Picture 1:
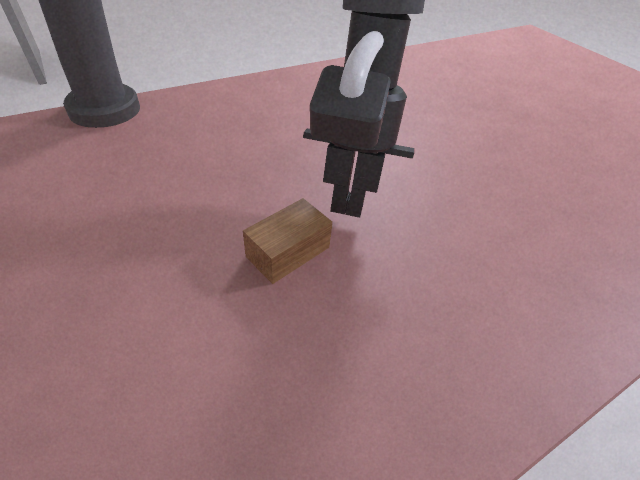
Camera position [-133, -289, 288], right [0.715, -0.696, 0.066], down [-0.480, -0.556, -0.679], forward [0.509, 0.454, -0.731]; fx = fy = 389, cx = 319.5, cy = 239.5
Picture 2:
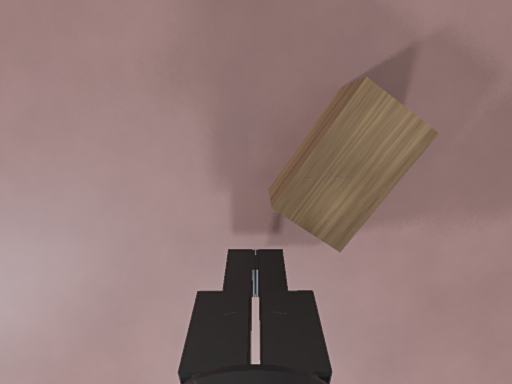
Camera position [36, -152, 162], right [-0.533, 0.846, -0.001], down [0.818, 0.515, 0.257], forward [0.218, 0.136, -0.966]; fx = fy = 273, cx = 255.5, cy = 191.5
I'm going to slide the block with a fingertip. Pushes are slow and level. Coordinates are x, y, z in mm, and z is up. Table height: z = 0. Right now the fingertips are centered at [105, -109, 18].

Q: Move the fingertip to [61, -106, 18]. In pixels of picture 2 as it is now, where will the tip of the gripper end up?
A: [302, 204]

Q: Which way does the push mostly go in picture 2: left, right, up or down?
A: up

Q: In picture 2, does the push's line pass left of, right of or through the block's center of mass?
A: Through it

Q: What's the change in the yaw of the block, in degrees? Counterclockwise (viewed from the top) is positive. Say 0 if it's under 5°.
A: 0
